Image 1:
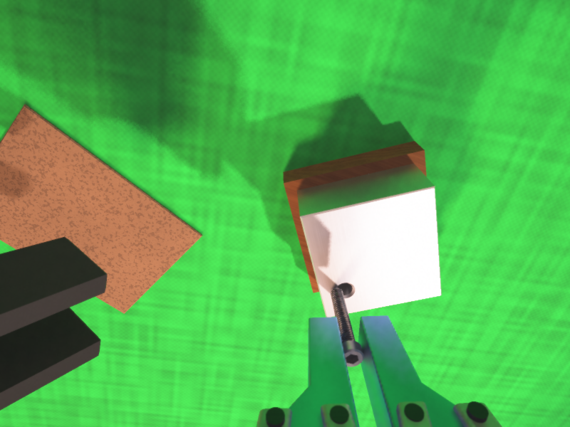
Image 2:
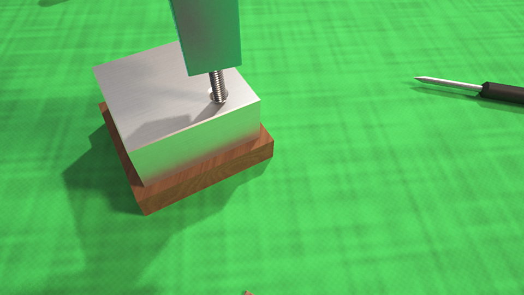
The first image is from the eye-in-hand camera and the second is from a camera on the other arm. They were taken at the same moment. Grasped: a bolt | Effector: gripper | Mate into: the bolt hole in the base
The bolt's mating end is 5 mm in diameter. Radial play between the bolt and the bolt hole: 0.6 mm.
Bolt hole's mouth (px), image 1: (345, 290)
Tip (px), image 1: (336, 292)
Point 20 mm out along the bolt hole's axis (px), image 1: (354, 328)
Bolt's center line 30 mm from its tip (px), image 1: (350, 350)
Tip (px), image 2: (220, 98)
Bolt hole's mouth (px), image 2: (217, 93)
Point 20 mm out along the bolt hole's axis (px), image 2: (212, 49)
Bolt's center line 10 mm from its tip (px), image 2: (216, 78)
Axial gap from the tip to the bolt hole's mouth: 0.07 cm
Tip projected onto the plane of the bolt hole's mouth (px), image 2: (220, 100)
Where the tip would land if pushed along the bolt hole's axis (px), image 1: (336, 291)
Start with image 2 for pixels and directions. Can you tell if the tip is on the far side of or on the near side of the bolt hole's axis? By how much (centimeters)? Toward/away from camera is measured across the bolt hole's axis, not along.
Near side, 0.34 cm
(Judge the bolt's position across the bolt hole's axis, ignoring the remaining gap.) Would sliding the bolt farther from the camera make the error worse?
No
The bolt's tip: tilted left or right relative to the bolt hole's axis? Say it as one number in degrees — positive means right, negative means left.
2
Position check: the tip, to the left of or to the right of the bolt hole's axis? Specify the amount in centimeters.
Right, 0.08 cm
